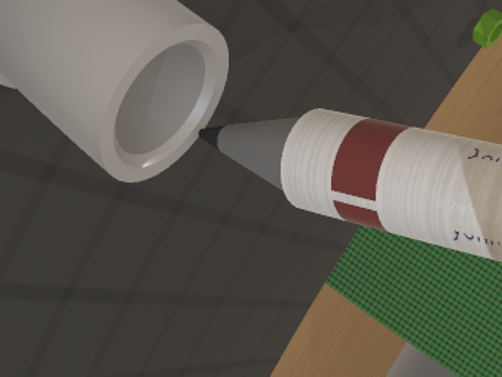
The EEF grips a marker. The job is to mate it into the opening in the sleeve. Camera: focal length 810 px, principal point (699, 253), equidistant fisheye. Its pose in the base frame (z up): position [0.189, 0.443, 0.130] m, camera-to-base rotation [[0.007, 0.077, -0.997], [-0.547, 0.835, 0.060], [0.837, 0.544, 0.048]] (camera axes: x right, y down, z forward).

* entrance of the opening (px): (167, 104)

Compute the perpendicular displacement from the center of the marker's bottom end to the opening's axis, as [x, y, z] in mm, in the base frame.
[14.8, -4.6, 0.0]

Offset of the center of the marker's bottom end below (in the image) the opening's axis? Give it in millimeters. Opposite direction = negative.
0.2
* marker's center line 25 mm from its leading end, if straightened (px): (290, 200)

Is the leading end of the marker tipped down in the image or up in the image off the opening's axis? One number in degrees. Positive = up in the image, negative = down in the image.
-16

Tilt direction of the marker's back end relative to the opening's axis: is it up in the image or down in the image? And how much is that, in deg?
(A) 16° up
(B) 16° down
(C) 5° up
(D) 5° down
A
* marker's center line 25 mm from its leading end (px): (294, 154)
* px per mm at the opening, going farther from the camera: 3.0

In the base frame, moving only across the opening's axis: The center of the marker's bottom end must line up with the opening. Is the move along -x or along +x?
+x
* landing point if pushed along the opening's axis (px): (199, 131)

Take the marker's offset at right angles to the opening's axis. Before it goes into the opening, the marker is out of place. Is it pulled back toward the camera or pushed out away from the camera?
Pushed out

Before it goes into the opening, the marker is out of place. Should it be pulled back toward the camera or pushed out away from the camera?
Pulled back

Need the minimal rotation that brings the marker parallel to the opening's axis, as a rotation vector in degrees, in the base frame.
[-20, -10, 0]

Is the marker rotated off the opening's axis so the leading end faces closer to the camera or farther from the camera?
farther
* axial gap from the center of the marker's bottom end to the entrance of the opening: 0.5 mm

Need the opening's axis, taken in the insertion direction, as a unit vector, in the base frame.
[0.00, 0.00, -1.00]
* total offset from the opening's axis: 15.5 mm
